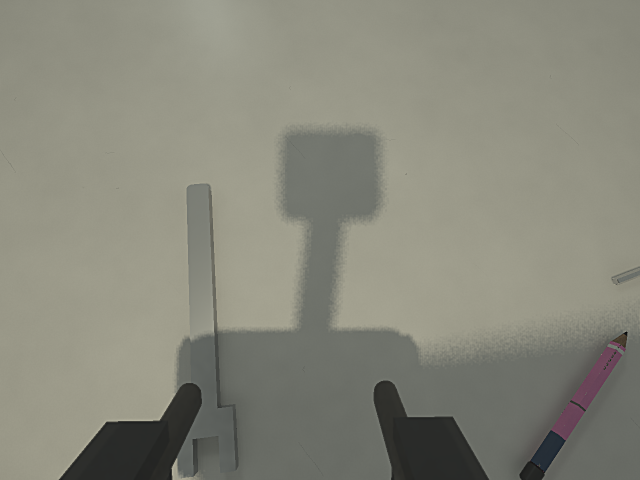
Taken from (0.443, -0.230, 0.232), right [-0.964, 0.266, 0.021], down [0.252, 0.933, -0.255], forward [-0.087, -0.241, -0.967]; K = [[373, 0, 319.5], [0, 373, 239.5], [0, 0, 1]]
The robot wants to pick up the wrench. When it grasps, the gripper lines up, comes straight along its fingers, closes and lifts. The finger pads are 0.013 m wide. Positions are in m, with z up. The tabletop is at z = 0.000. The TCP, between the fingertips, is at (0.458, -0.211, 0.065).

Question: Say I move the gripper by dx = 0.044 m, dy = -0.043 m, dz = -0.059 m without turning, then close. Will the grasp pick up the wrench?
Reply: Yes

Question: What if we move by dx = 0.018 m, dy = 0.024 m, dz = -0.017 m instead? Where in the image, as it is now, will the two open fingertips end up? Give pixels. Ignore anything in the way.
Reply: (182, 458) and (343, 456)

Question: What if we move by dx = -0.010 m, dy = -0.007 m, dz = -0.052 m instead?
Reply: (244, 362) and (371, 361)

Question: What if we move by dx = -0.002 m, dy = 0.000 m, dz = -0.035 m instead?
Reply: (225, 384) and (365, 382)

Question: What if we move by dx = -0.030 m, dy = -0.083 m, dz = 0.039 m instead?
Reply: (210, 159) and (398, 159)
